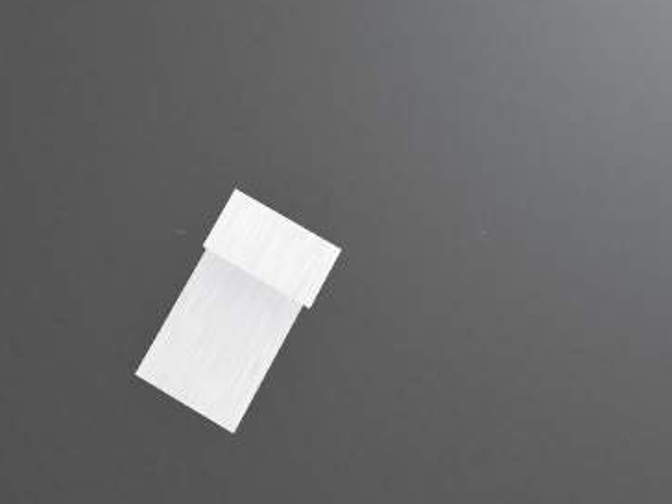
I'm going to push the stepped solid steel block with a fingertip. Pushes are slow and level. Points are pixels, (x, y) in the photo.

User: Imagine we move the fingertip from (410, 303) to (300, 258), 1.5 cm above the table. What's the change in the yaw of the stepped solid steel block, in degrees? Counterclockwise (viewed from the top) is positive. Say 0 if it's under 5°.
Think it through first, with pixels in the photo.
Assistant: In the photo, it goes mostly left.
The center of mass is at (250, 283).
The push's line passes above the center of mass.
Pushing left, above the center of mass, turns it counterclockwise.
Answer: 16
